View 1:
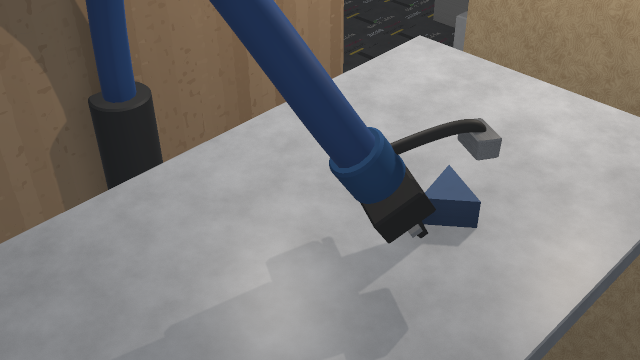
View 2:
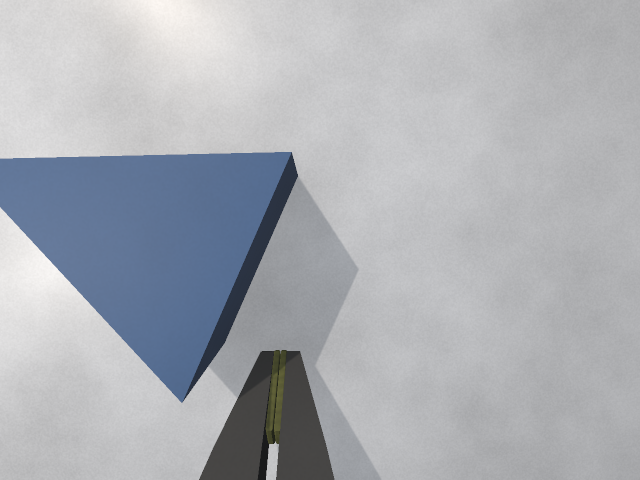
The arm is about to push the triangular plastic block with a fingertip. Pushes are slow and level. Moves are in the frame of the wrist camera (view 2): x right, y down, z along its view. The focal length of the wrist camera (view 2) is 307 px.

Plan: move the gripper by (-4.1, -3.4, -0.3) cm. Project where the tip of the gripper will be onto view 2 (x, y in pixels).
(160, 263)

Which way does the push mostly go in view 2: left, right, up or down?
left

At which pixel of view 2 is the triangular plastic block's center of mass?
(179, 237)

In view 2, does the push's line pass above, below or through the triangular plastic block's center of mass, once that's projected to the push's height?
Below it

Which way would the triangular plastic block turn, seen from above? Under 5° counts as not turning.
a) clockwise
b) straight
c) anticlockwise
a
